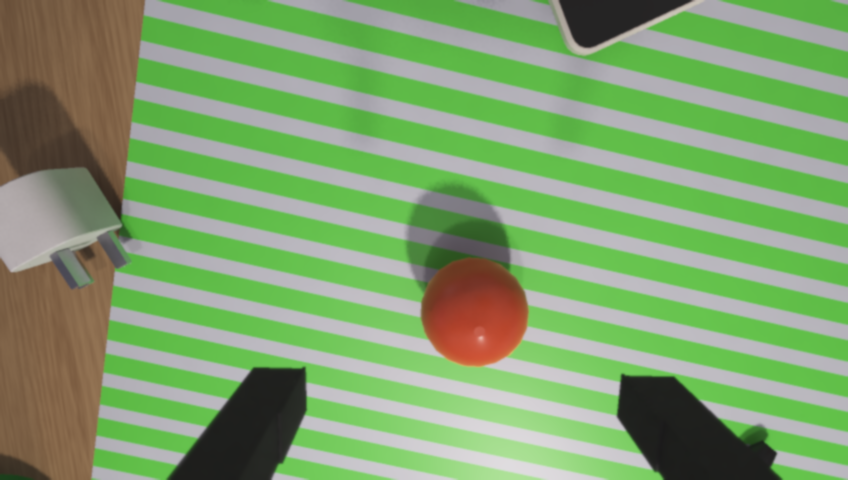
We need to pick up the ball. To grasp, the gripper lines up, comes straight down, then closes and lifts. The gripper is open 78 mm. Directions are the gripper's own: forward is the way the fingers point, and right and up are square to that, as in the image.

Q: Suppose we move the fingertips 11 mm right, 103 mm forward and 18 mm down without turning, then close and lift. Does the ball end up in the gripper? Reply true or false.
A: true

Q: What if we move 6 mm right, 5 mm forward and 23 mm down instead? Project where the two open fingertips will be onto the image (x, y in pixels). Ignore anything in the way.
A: (335, 457) and (624, 464)

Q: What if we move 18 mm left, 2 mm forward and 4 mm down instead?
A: (237, 396) and (543, 403)

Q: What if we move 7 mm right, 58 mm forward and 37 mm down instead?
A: (364, 405) and (570, 410)

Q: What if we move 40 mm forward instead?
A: (335, 329) and (572, 334)

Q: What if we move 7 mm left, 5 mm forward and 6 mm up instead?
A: (283, 357) and (586, 363)

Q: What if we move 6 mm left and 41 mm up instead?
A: (277, 226) and (610, 233)

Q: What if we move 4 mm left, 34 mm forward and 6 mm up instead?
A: (320, 318) and (567, 323)
